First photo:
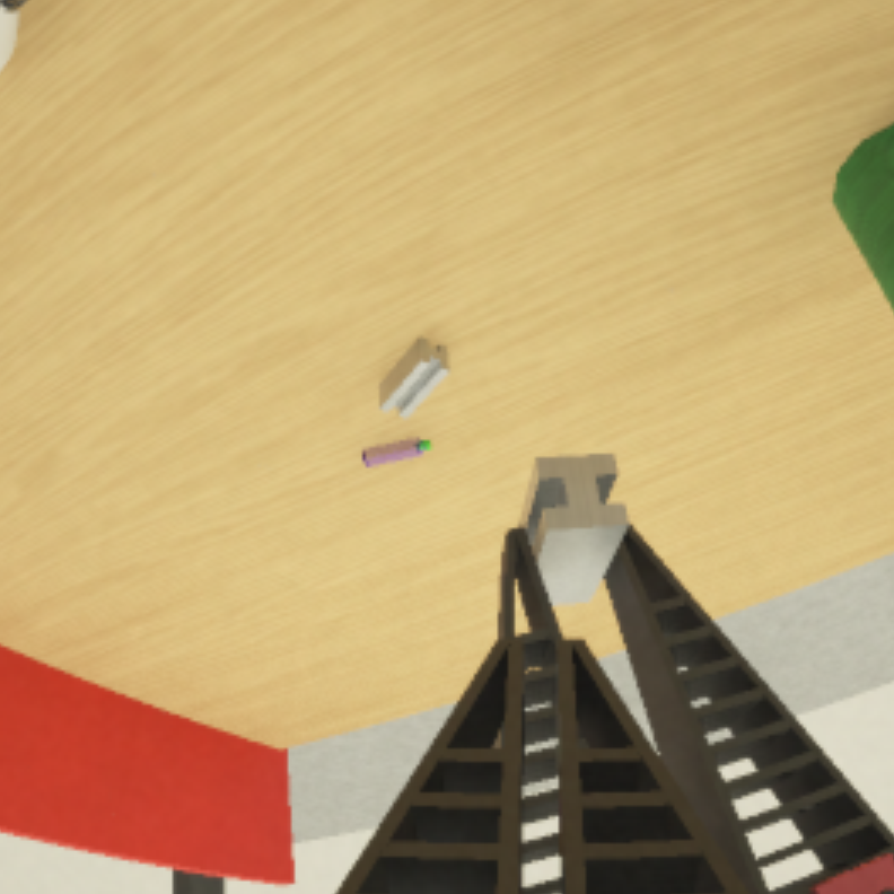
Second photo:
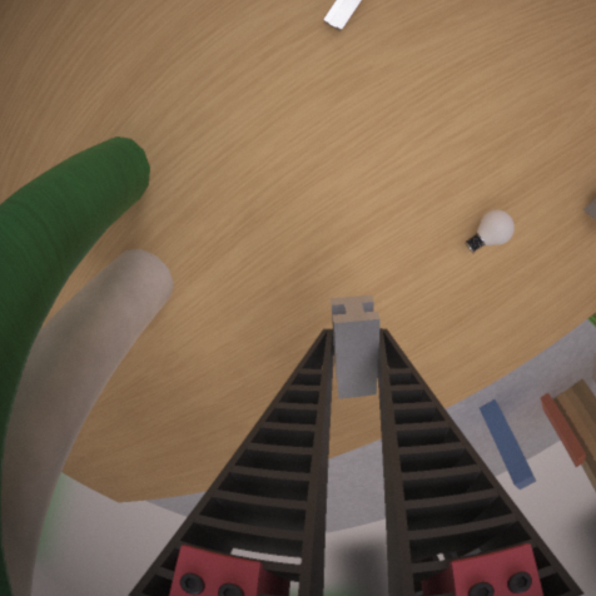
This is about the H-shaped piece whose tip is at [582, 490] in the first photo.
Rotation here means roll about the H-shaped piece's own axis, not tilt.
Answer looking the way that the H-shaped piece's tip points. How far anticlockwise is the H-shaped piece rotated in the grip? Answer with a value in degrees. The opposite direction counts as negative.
8
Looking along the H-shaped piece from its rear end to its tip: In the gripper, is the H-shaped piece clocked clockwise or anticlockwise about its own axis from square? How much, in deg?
anticlockwise, 8°
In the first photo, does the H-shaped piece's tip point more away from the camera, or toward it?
toward
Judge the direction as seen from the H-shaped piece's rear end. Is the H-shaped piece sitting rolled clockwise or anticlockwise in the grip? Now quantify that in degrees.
anticlockwise, 8°
